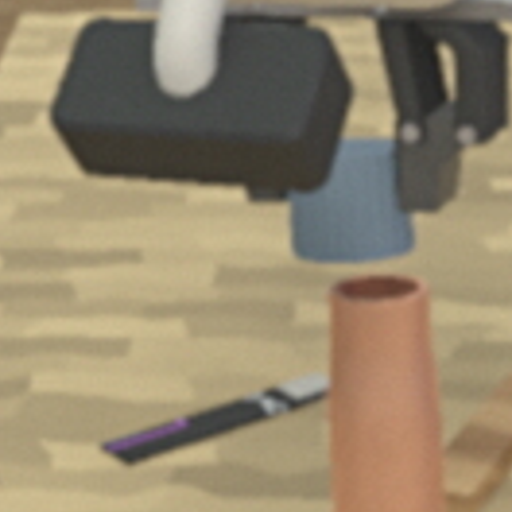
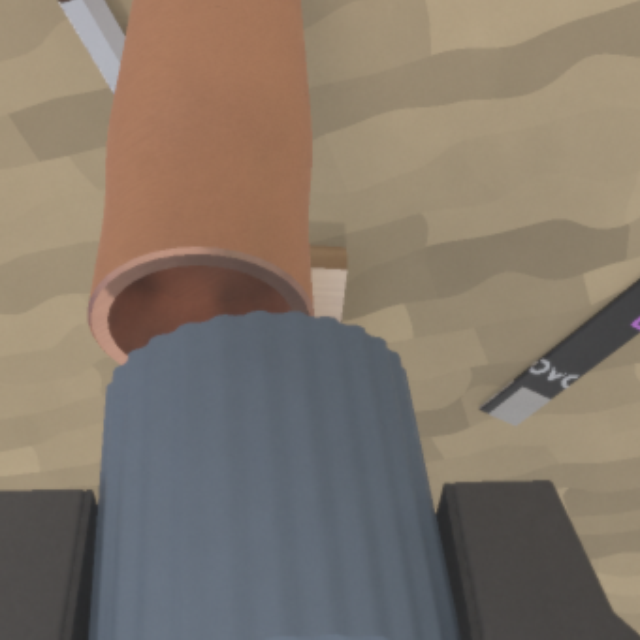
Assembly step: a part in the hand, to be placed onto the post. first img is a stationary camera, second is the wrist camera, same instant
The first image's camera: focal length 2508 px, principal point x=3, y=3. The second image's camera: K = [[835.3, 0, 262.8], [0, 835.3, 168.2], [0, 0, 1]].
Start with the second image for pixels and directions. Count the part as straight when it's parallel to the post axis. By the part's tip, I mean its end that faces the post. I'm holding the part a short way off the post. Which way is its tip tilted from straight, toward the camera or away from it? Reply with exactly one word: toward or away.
toward

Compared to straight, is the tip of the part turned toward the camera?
Yes

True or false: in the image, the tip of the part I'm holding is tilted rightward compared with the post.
False

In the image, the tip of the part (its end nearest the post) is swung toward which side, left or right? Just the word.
left

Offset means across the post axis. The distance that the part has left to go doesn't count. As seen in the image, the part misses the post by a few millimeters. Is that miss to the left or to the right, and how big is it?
To the right, 6 mm

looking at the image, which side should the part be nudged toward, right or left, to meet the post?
left

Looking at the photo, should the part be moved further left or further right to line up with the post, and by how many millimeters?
Further left, 6 mm
